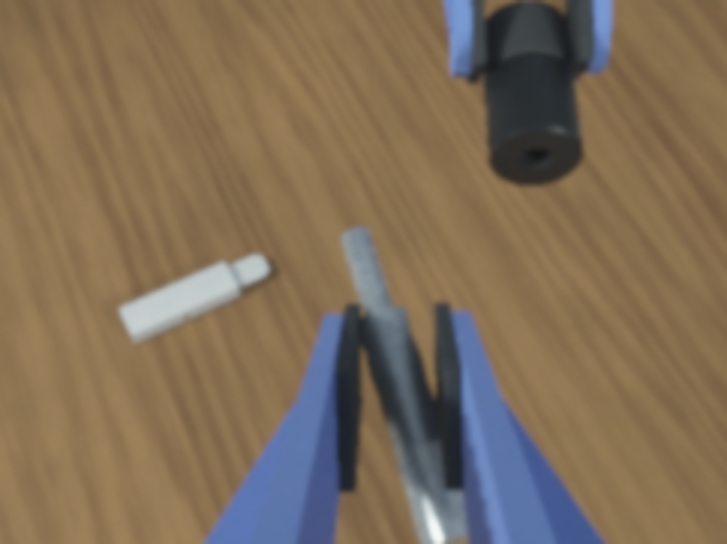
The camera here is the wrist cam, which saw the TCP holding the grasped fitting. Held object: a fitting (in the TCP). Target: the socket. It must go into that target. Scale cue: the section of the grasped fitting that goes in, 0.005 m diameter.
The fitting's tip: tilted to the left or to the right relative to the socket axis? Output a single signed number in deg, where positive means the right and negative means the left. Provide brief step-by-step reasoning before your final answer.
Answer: Tip at (355, 235)
50 mm back along its center line: (444, 522)
If it were straight, that would be at (354, 521)
The difference has a component of 86.9 px to the right
At about 6.9 px/mm, that's 86.9 / 6.9 = 12.6 mm
Its rear end leans asin(12.6 / 50) = 15° that way, so its tip points to the left
So: -15
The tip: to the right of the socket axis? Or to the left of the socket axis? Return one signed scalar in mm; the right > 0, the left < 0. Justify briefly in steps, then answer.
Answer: Tip at (355, 235), socket at (536, 159)
Gap along the axis ≈ 13.1 mm
Pushed straight in, it lands at (355, 172)
Its miss has a component of 180.9 px to the left
Scale that way ≈ 5.96 px/mm
Offset = 180.9 / 5.96 = 30.4 mm
So: -30.4
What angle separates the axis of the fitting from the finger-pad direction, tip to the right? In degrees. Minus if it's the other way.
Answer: -15
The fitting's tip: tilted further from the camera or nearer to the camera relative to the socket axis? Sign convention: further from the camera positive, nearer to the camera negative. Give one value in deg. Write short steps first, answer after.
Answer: If it were straight, the fitting would be seen about 55° from end-on
It's seen about 62° from end-on
Its rear end leans 62 - 55 = 7° further from the camera, so its tip points nearer to the camera
So: -7
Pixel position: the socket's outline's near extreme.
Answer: (536, 148)
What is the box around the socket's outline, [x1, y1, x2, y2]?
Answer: [518, 148, 553, 169]
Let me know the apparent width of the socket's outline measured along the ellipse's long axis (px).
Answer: 34
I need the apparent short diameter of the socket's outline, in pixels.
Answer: 21
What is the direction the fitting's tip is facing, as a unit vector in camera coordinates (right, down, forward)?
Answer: [-0.25, -0.88, 0.41]
